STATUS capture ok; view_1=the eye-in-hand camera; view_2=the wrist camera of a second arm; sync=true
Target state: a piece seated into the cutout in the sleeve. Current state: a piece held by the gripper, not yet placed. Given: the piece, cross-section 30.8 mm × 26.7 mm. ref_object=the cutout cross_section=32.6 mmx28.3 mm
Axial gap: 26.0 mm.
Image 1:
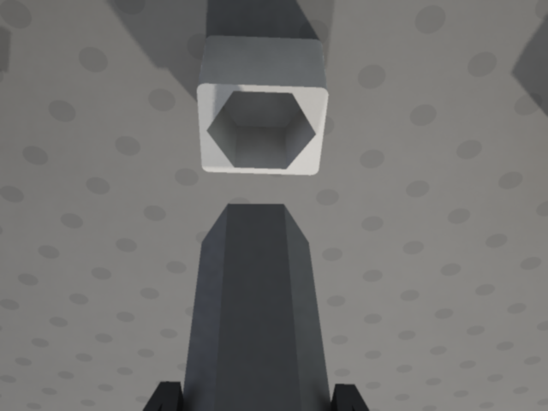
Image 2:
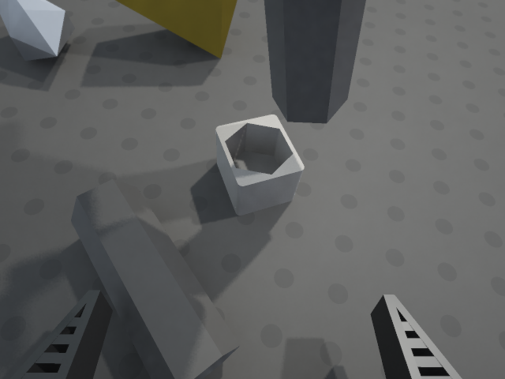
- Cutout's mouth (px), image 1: (261, 132)
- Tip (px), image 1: (255, 242)
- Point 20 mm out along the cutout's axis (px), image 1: (260, 177)
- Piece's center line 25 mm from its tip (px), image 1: (255, 303)
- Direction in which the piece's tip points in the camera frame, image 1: [-0.03, -0.56, 0.83]
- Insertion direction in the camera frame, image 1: [0.00, -0.70, 0.71]
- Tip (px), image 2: (309, 98)
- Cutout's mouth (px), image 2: (258, 147)
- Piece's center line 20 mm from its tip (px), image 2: (311, 57)
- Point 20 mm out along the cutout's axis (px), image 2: (263, 116)
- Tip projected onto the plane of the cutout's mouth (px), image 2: (297, 139)
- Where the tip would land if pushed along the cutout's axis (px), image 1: (257, 181)
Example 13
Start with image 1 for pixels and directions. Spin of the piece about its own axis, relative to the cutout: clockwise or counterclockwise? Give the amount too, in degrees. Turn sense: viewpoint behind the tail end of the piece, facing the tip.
1° counterclockwise
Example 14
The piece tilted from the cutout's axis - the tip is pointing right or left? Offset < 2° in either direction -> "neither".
neither
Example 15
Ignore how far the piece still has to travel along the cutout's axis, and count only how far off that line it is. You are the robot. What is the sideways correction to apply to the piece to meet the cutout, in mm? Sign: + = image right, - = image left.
+1 mm
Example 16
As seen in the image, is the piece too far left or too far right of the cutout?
Too far left
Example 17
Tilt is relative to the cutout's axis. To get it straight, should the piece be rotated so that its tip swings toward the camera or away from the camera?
Toward the camera
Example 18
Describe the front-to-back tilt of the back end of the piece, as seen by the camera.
Leaning toward the camera
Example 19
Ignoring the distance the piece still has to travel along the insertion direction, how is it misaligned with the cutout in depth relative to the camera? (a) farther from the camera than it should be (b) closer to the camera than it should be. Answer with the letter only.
a
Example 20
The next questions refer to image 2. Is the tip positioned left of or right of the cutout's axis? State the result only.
Right
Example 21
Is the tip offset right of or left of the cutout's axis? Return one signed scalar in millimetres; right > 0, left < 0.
17
